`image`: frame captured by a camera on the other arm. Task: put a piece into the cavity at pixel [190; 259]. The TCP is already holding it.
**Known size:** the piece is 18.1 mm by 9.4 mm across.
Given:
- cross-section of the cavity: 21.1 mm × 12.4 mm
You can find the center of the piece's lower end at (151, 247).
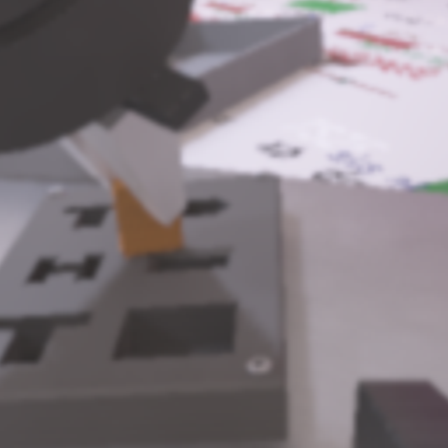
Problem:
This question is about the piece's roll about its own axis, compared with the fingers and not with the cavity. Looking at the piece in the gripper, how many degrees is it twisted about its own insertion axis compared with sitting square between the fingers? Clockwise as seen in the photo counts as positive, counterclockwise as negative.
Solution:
31°
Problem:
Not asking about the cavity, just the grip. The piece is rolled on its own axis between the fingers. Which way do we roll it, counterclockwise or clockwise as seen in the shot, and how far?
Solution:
Counterclockwise, 31°
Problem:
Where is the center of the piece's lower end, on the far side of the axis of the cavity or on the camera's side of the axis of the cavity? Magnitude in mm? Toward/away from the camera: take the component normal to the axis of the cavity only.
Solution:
Hard to tell from this view: somewhere between 2 mm to the far side and 14 mm to the far side. I'd look again from closer, or from another side.
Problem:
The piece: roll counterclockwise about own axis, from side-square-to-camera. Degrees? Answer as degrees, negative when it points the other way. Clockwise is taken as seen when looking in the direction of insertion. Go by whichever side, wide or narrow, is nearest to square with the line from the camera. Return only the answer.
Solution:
6
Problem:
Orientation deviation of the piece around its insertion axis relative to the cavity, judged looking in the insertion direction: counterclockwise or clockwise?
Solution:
counterclockwise
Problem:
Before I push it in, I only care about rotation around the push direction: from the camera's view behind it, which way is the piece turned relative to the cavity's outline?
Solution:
Counterclockwise
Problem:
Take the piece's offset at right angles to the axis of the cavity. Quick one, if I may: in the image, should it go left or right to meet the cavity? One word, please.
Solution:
right
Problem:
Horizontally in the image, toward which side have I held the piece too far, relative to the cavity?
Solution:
The left.
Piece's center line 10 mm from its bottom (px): (147, 215)
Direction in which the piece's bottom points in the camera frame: [0.12, 0.88, 0.46]
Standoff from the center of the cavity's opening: 1 mm
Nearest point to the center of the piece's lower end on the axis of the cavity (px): (190, 255)
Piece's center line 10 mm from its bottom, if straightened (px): (147, 215)
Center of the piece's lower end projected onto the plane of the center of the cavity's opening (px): (152, 250)
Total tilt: 0°
